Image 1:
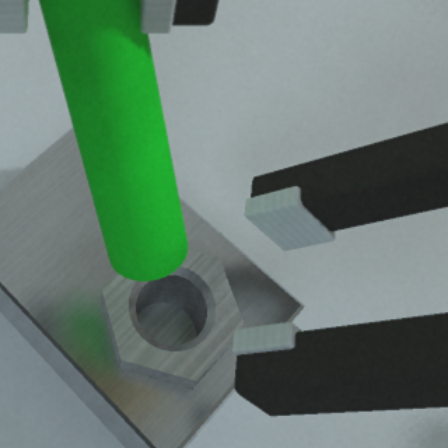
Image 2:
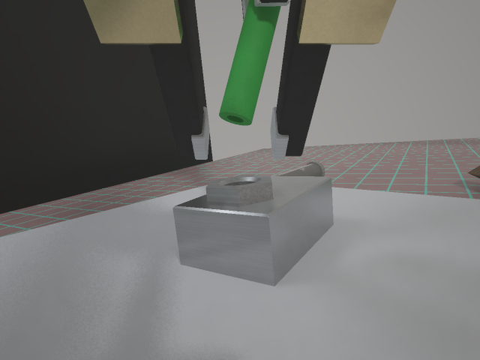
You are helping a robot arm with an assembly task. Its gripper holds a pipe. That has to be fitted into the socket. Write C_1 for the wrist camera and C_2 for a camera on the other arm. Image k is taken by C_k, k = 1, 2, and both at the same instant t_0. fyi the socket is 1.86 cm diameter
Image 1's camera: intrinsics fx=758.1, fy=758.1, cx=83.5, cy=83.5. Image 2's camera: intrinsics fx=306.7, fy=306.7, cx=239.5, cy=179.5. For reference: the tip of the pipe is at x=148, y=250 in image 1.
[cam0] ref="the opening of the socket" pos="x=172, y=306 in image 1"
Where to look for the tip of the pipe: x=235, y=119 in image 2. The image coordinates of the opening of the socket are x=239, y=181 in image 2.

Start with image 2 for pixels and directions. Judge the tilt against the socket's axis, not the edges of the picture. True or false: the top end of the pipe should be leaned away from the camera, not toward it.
False
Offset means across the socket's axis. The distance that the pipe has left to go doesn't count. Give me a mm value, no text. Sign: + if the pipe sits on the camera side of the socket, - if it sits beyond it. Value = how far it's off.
-8.7
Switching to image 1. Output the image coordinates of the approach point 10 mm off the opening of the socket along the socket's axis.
x=176, y=293
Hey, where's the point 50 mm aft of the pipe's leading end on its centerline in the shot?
x=105, y=65
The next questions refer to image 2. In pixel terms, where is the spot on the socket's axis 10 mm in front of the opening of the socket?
x=237, y=162
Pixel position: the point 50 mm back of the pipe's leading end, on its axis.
x=257, y=34
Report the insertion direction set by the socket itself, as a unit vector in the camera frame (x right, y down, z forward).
[0.10, 0.98, 0.17]
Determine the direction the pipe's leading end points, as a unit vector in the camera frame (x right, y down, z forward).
[-0.24, 0.96, -0.12]
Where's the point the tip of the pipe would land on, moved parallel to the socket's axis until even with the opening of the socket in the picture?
x=241, y=178
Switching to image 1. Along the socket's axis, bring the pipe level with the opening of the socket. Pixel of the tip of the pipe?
x=139, y=296
